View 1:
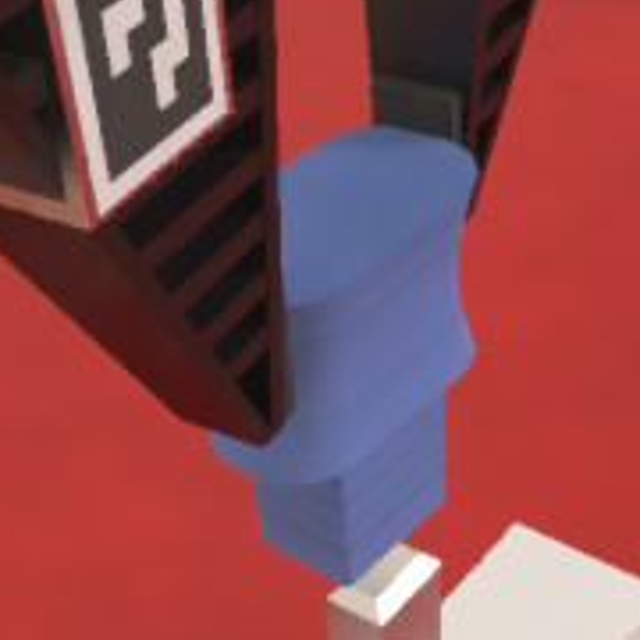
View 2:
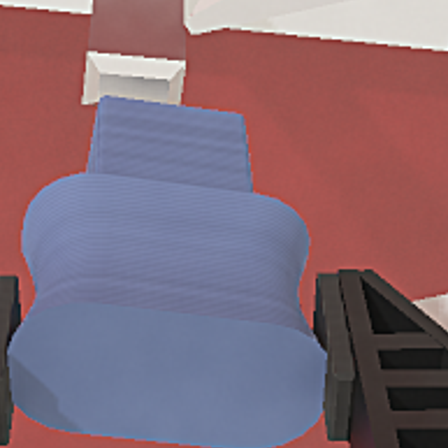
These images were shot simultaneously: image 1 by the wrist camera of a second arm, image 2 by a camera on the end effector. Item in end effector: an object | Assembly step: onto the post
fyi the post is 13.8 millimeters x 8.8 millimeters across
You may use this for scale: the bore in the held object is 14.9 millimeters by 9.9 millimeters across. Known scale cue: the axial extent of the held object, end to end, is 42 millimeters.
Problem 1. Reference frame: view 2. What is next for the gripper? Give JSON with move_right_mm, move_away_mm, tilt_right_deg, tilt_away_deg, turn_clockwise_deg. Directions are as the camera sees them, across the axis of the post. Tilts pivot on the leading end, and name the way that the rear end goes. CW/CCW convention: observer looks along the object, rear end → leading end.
{"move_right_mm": -4.3, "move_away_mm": -1.5, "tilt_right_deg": -1, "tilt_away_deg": 0, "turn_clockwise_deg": -3}
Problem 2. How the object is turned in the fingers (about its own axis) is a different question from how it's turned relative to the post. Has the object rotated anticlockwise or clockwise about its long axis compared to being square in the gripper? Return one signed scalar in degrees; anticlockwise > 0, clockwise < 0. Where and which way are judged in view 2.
-10
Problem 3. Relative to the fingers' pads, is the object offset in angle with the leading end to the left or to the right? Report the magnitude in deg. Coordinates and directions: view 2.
1 deg left
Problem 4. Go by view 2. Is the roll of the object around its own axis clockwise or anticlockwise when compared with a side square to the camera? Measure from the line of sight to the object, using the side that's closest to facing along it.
Clockwise
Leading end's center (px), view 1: x=353, y=519
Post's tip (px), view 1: x=383, y=569
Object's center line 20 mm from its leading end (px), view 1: x=344, y=389
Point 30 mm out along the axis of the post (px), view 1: x=378, y=385
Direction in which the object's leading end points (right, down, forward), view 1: [0.05, 0.65, 0.76]
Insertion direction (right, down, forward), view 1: [0.04, 0.66, 0.75]
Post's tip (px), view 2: x=133, y=91
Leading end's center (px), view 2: x=164, y=148
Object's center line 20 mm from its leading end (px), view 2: x=166, y=243
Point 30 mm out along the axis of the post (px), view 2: x=128, y=222
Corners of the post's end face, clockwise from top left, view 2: x=99, y=72, x=170, y=79, x=166, y=108, x=96, y=102
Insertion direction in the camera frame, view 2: [-0.02, -0.52, 0.86]
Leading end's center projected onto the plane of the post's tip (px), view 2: x=163, y=100
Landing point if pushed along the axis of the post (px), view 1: x=357, y=586
